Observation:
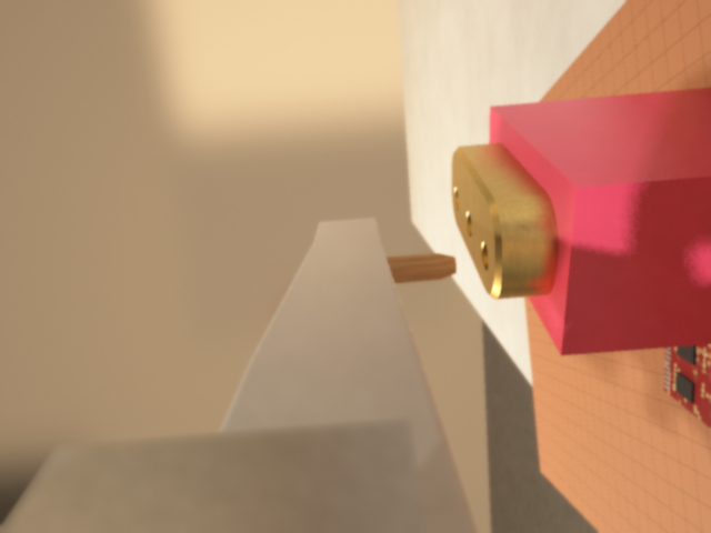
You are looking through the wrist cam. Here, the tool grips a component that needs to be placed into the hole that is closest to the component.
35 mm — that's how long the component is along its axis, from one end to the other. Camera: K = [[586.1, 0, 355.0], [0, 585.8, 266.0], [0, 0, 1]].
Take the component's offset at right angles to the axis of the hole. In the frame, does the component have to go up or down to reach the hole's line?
It has to go up in the frame.
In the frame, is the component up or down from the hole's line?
It's down from the line in the frame.
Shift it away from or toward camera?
Away
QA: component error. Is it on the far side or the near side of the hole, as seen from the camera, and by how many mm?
Near side, 3 mm
